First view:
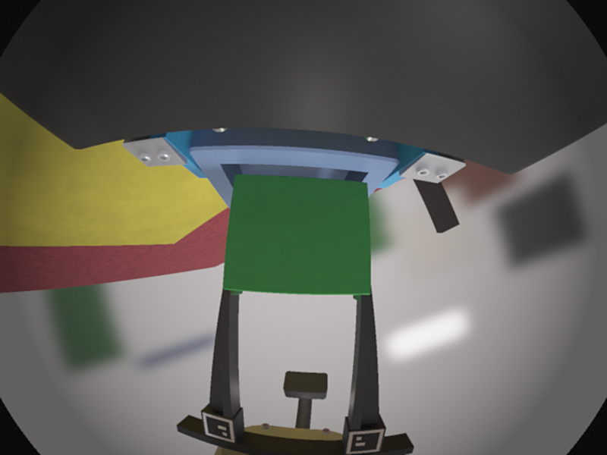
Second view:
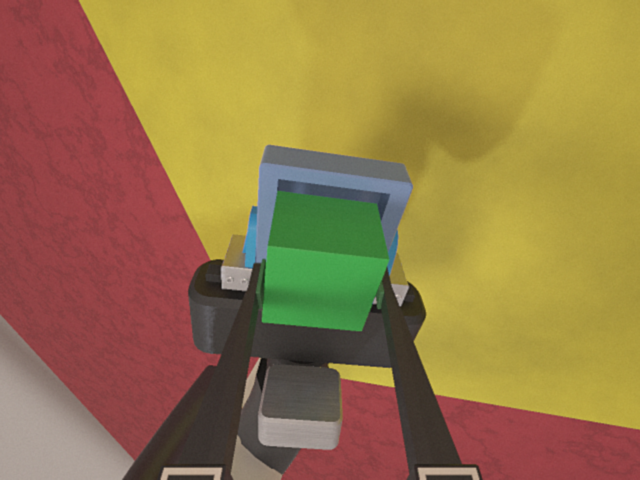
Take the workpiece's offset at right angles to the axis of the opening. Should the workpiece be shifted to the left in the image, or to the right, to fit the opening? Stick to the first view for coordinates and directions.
It should be shifted to the left.

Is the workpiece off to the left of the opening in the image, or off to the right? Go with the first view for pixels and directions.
It's off to the right.

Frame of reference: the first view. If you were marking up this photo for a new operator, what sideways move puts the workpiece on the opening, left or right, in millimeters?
Left, 3 mm

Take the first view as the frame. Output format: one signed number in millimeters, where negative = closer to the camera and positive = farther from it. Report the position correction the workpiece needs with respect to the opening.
1

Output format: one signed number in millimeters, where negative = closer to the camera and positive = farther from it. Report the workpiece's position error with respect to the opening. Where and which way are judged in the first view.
-1

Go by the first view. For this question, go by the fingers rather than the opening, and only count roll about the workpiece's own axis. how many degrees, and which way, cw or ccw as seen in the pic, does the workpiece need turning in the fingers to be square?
8.7° ccw
